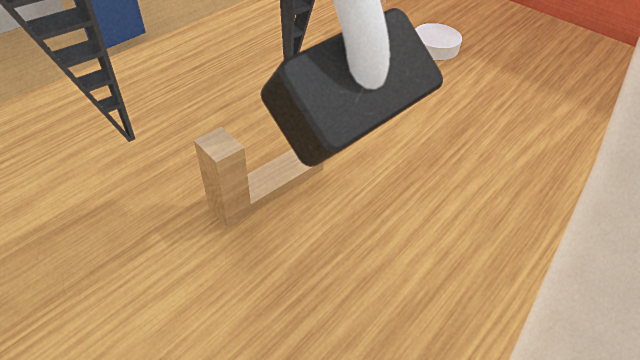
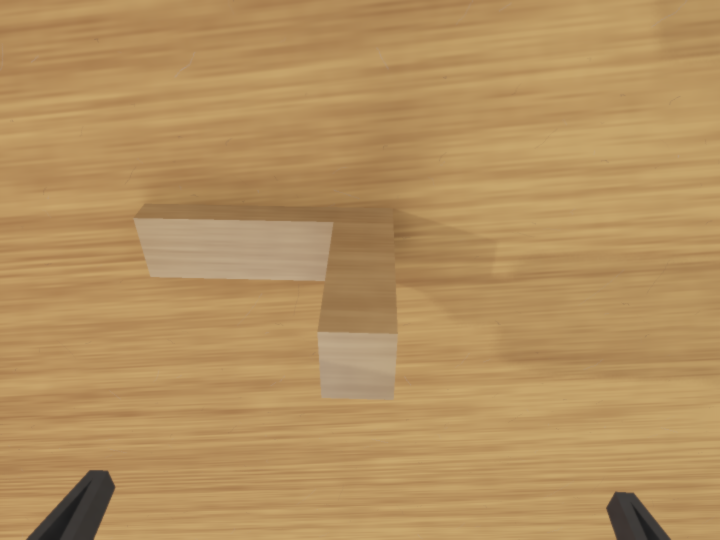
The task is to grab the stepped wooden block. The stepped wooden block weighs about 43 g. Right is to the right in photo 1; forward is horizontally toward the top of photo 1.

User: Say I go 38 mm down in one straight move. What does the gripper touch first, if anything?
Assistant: Nothing
